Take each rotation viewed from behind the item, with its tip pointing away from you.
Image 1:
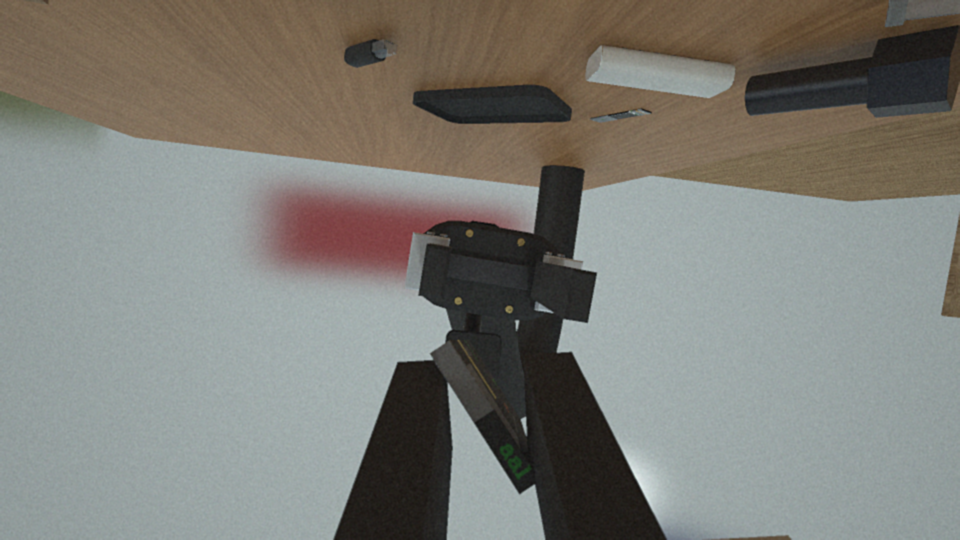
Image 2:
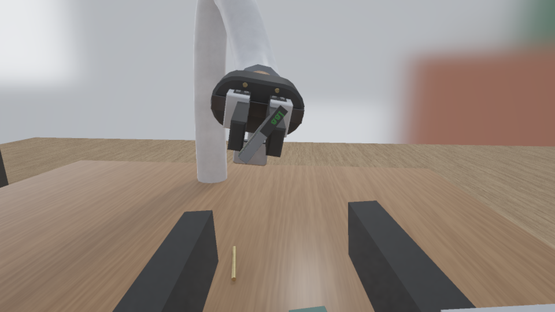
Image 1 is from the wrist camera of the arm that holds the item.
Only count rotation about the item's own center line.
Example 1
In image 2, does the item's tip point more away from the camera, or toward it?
toward
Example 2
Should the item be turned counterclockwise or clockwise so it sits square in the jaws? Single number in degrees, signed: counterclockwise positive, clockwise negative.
-30
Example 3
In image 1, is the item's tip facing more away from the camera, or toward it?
away
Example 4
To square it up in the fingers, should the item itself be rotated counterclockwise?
no
